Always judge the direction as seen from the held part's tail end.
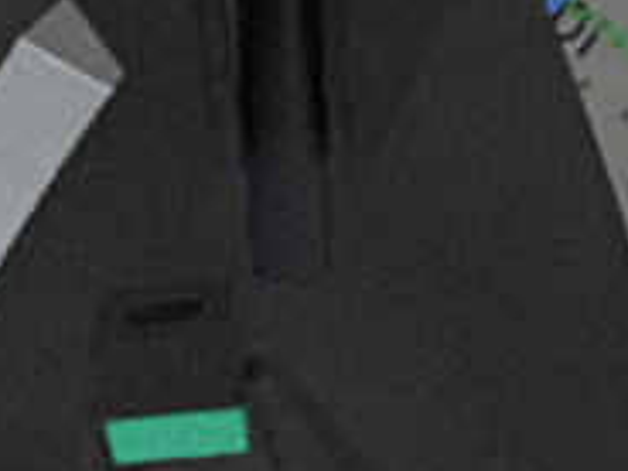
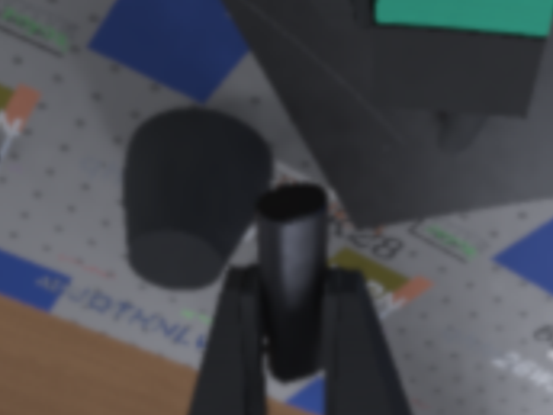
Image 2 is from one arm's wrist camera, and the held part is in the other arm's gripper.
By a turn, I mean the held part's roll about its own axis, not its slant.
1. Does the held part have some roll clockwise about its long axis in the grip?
yes
